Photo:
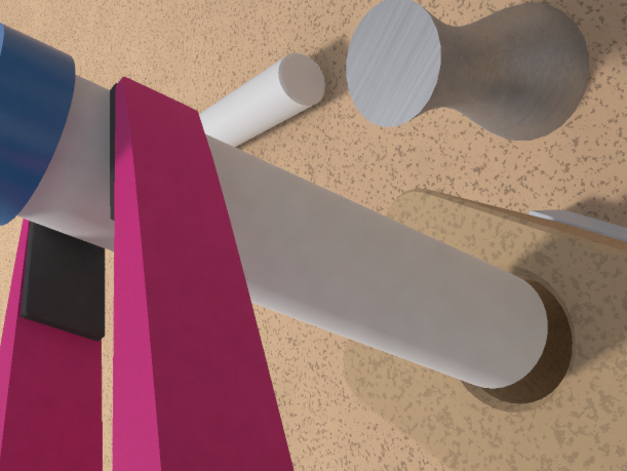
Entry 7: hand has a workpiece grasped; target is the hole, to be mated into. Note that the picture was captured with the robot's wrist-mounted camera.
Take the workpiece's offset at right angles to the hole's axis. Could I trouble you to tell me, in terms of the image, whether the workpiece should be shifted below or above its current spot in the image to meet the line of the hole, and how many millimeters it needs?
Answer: Below, 1.2 mm
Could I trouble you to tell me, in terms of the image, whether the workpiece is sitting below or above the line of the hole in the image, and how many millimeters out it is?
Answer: Above, 1.2 mm
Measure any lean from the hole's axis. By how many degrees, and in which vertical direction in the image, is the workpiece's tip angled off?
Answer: 10° down
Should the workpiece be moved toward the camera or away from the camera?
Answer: away from the camera
